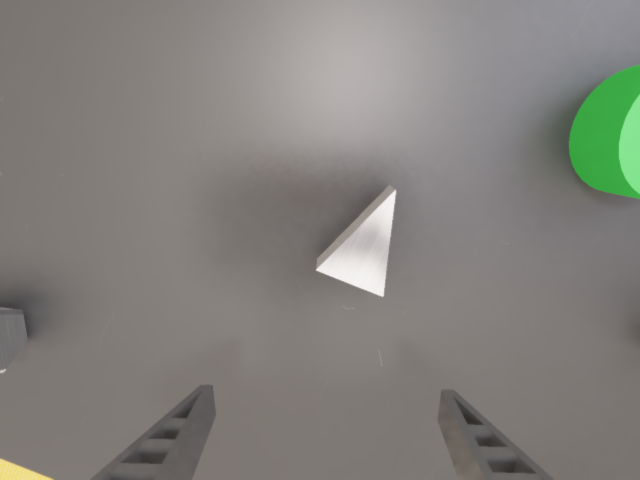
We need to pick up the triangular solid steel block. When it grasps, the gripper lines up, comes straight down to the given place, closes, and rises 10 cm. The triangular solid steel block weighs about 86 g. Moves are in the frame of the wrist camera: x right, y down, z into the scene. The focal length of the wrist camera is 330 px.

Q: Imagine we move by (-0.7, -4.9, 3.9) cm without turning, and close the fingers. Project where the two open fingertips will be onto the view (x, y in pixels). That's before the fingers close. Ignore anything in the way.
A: (227, 249) and (393, 251)

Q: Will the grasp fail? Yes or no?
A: No

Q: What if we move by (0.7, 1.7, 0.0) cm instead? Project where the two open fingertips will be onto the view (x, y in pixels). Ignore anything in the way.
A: (234, 452) and (459, 457)

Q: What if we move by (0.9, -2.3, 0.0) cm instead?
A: (242, 330) and (467, 334)

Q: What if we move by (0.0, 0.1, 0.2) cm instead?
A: (217, 400) and (437, 404)

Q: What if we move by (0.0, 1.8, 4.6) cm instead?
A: (245, 392) and (404, 395)

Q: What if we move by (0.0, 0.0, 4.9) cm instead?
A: (246, 351) and (402, 353)

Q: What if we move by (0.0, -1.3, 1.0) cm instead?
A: (222, 351) and (429, 354)

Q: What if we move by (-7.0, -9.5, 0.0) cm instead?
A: (5, 118) and (227, 118)
